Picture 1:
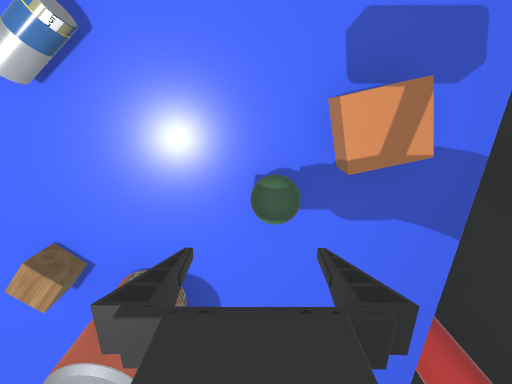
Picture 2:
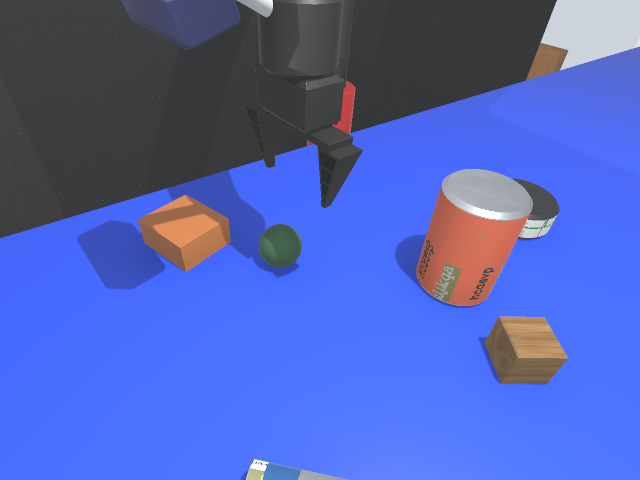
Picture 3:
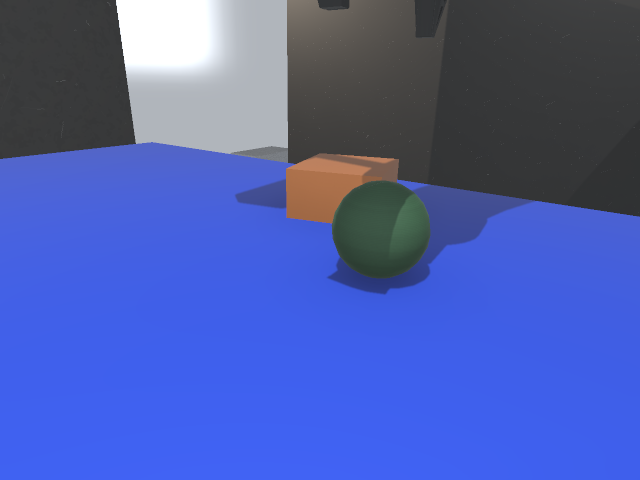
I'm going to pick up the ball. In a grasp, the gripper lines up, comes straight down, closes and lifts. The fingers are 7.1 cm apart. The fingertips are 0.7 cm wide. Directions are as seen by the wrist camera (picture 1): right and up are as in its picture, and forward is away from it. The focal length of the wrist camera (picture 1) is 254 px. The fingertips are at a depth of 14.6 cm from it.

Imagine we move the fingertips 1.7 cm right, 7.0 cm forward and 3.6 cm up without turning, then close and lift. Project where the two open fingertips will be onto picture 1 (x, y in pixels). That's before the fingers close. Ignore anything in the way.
[233, 190] and [317, 190]

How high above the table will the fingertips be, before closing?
2.3 cm

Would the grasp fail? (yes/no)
no
